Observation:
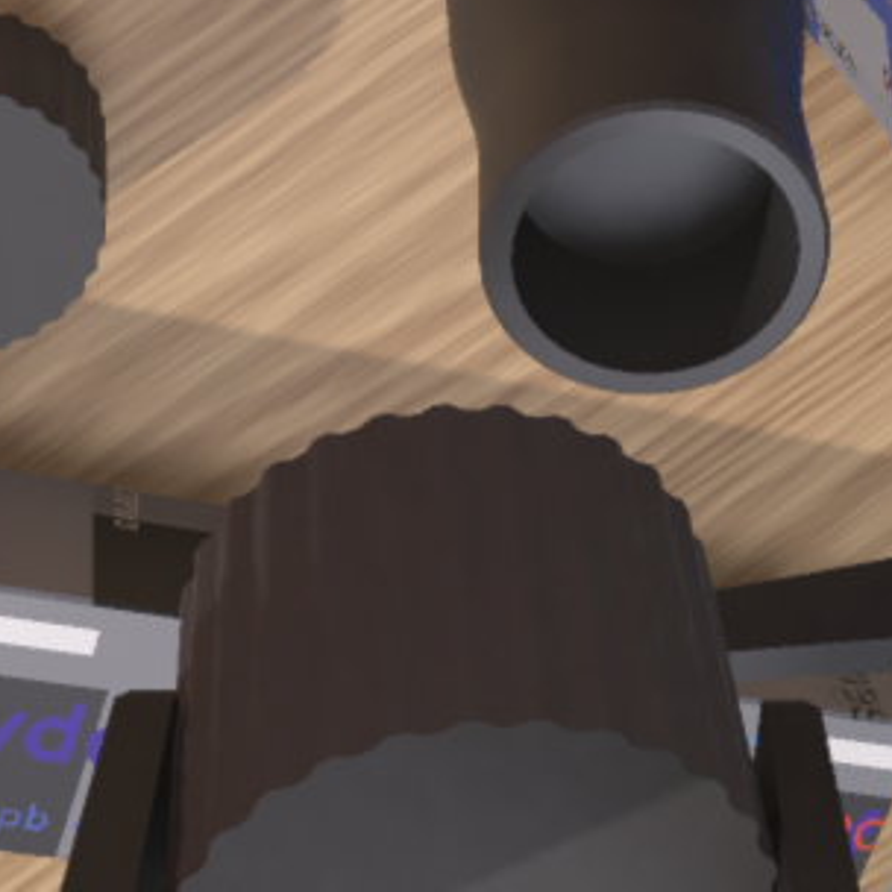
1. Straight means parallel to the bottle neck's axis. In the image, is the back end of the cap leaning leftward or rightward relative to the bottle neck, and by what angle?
Rightward, 4°

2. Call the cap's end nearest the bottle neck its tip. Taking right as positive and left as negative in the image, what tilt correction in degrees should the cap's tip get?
4°

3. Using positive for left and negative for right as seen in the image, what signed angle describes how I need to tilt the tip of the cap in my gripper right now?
-4°

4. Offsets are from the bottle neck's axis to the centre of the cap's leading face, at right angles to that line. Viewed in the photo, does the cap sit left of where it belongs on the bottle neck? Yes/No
Yes

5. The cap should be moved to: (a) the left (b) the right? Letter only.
b

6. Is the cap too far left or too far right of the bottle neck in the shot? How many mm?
Left, 16.1 mm

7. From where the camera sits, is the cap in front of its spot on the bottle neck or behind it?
behind

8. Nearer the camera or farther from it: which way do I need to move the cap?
Nearer the camera.
